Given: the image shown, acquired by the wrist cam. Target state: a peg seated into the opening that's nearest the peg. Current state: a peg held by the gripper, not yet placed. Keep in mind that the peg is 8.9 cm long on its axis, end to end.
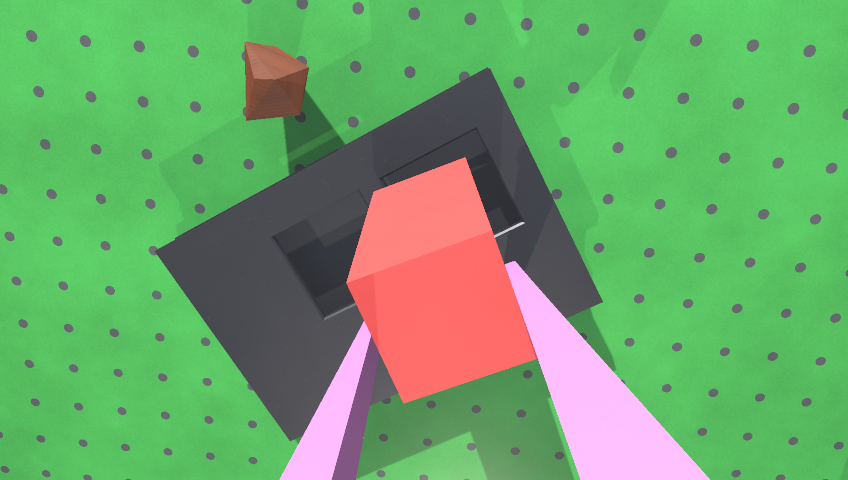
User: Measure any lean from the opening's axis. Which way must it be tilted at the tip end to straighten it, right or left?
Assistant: right
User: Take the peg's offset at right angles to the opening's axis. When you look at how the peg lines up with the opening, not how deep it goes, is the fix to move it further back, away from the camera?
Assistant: No
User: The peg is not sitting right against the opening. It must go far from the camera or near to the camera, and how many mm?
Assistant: Near to the camera, by 7.2 mm.
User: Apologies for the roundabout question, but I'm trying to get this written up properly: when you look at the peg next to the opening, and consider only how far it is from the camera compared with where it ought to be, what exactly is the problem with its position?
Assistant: It's too far from the camera
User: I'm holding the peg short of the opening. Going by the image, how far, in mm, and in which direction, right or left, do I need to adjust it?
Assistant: 5.9 mm, right
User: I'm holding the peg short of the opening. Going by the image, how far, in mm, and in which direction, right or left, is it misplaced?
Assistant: 5.9 mm, left
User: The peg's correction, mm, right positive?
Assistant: 5.9 mm
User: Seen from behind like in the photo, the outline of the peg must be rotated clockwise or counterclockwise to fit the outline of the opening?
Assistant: counterclockwise
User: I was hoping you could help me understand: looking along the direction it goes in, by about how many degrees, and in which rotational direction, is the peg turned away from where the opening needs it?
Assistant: 7° clockwise
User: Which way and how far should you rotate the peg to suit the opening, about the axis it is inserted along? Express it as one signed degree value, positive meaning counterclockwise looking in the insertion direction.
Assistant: +7°
